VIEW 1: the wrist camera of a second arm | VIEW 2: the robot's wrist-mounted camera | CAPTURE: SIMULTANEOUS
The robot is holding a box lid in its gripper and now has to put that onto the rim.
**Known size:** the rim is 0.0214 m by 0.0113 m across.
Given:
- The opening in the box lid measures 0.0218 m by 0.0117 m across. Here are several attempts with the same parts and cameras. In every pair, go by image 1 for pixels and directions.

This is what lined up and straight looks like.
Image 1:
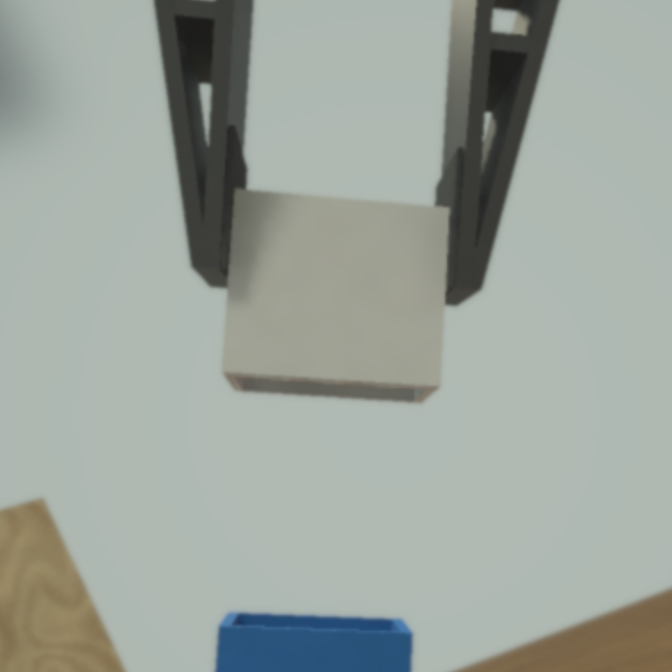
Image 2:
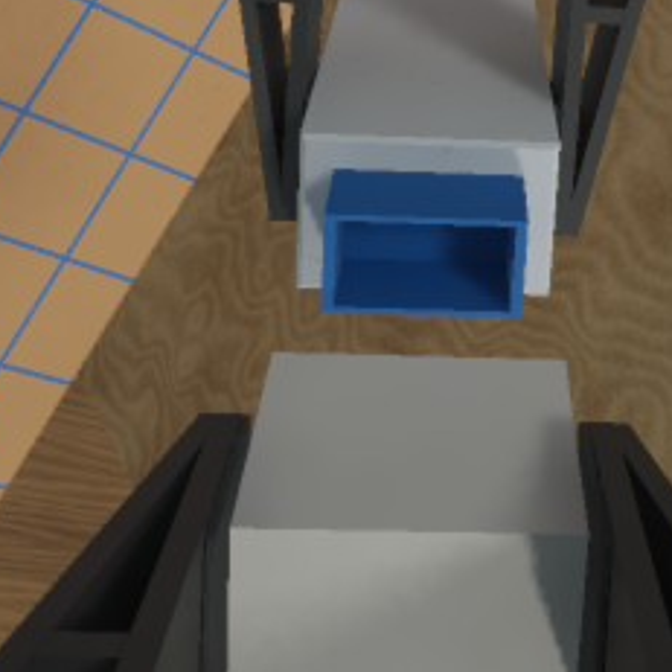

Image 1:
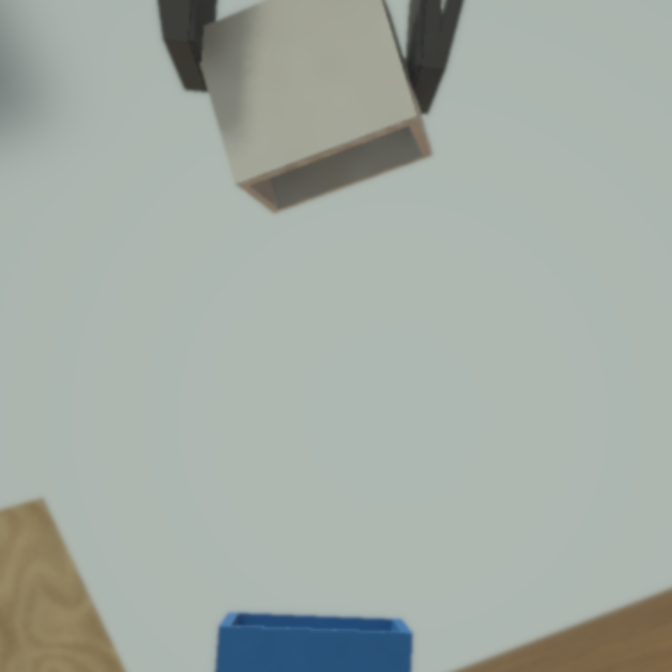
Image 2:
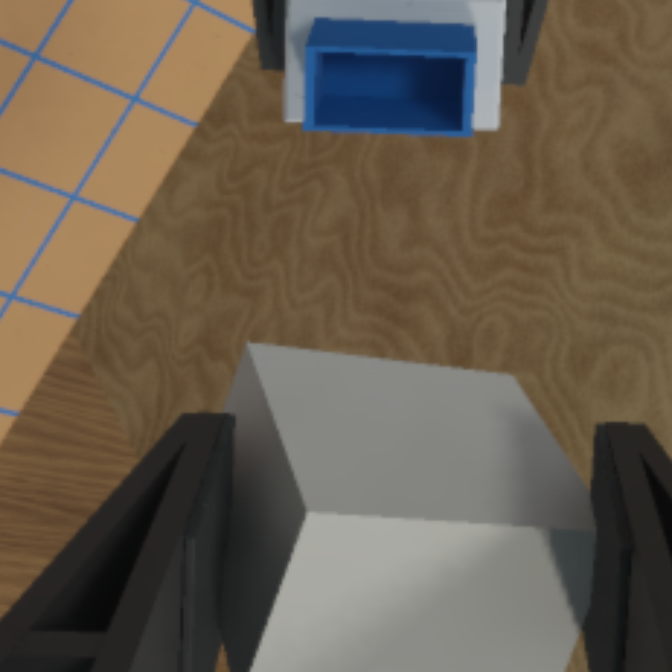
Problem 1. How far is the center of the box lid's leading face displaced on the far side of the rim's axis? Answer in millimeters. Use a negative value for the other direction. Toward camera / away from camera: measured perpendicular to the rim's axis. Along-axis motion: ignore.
7.5

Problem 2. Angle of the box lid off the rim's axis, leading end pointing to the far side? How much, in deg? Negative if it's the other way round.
1

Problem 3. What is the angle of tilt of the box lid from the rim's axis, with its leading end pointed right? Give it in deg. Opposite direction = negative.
20

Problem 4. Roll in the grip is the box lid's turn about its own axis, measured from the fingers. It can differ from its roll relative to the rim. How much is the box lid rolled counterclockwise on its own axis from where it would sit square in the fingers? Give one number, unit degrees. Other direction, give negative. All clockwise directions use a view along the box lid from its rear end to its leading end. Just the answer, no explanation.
-17
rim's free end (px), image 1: [316, 622]
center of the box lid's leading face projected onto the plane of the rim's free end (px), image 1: [311, 613]
